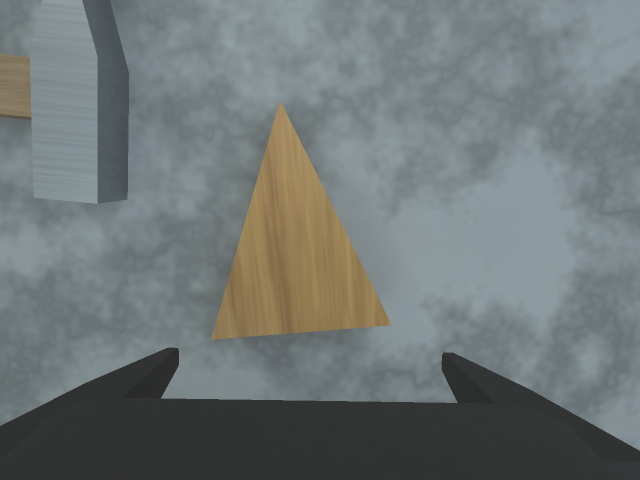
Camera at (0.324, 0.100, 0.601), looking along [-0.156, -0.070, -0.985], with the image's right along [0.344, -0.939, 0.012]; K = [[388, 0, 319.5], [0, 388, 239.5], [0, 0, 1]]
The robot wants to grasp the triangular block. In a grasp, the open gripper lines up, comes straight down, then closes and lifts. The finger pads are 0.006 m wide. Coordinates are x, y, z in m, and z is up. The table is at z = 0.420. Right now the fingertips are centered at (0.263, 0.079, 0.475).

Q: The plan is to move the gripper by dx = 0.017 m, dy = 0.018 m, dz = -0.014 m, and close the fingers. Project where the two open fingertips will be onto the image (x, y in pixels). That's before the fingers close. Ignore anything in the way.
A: (157, 282) and (403, 287)

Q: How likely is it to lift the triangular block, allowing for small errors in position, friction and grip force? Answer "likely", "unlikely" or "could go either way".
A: unlikely
